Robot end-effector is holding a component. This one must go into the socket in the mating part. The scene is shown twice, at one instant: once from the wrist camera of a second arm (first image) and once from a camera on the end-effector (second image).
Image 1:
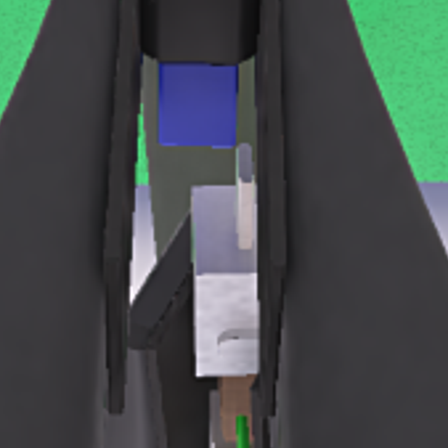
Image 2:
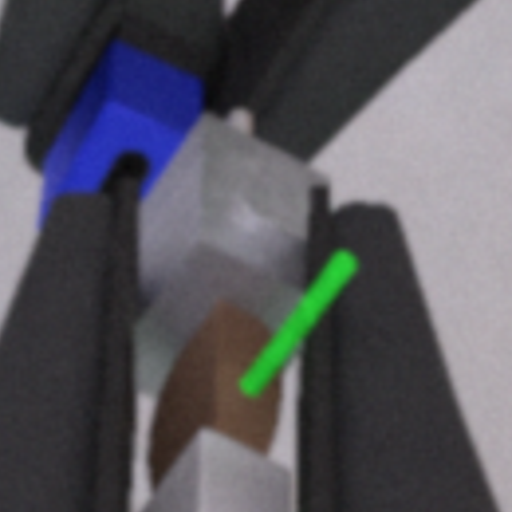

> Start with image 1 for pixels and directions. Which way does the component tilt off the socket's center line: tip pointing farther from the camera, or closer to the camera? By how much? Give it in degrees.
closer, 4°
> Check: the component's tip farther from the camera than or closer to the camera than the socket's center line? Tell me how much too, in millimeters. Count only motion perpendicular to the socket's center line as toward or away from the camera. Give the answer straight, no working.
closer, 6 mm
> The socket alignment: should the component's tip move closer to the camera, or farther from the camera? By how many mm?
farther, 6 mm
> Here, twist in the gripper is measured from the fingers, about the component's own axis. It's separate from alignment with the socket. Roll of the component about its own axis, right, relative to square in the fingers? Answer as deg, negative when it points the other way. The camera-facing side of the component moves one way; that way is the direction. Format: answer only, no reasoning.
29
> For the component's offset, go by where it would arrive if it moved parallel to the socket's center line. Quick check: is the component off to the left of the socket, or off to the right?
It's off to the right.
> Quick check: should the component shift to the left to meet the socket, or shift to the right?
It should shift to the left.
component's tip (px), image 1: [245, 163]
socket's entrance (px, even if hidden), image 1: [197, 110]
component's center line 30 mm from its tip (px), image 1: [239, 393]
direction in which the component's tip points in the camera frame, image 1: [0.00, -0.78, -0.62]
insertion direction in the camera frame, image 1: [0.02, -0.82, -0.57]
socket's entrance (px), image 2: [118, 190]
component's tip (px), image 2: [224, 140]
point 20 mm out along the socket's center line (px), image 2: [105, 365]
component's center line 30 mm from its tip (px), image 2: [213, 446]
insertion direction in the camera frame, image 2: [0.01, -0.49, 0.87]
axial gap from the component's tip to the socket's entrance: 0 mm
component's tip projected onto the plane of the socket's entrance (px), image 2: [224, 137]
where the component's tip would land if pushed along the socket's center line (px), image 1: [245, 159]
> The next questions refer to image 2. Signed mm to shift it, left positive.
6 mm
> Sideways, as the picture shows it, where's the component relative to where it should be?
Too far right
